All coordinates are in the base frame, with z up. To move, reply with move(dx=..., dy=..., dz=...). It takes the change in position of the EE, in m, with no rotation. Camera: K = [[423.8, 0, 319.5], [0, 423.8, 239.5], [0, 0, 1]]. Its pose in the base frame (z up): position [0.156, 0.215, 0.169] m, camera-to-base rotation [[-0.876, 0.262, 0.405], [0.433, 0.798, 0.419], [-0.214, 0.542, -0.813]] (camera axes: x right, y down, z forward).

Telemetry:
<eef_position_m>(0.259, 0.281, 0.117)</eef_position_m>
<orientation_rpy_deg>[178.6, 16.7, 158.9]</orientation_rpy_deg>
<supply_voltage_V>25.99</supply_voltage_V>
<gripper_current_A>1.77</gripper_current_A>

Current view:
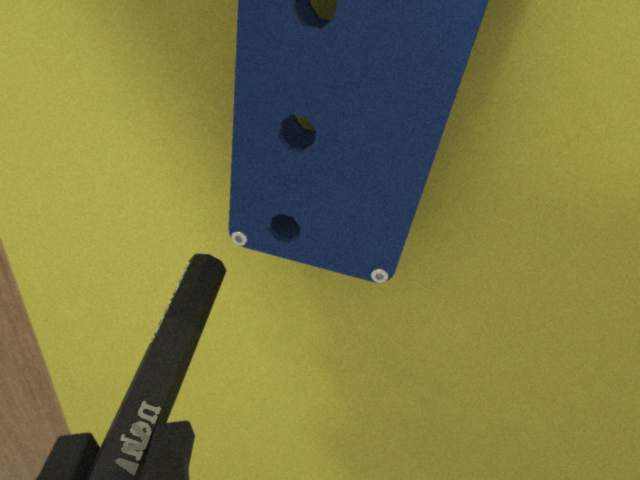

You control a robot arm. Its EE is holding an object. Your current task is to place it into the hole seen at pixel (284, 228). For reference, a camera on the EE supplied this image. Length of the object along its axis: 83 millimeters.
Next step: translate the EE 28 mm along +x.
move(dx=0.028, dy=0.000, dz=0.000)
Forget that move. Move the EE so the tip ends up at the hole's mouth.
move(dx=-0.018, dy=0.008, dz=-0.027)
